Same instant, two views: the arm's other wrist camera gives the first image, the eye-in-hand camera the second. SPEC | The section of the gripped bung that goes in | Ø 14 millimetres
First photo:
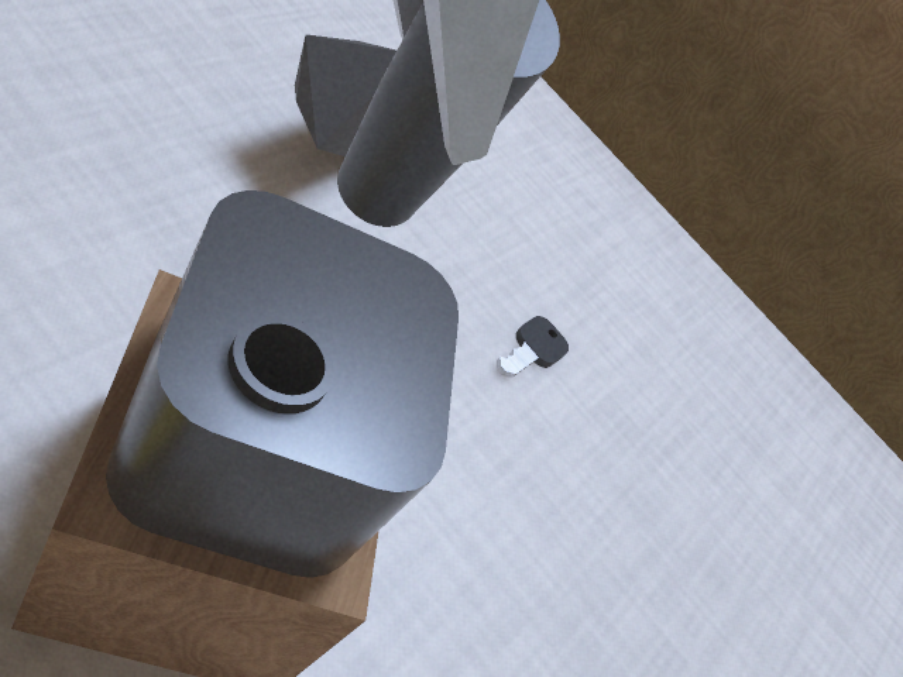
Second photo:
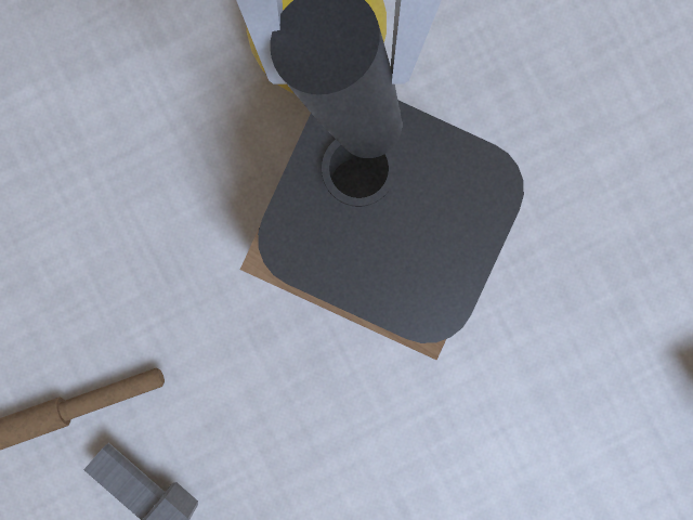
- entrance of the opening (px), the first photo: [285, 358]
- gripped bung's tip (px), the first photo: [378, 188]
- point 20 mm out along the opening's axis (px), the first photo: [329, 291]
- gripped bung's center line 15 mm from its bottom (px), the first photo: [420, 128]
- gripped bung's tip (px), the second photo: [369, 126]
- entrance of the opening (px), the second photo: [358, 168]
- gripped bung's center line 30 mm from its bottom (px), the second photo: [334, 59]
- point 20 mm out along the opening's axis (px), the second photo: [361, 156]
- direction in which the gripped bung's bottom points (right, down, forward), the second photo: [0.21, 0.13, 0.97]
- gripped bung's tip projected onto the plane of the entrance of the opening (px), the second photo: [361, 160]
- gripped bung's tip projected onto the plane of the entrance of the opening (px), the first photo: [273, 355]

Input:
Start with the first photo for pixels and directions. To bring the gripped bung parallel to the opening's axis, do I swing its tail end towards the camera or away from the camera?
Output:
away

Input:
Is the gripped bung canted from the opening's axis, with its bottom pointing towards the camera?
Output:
no
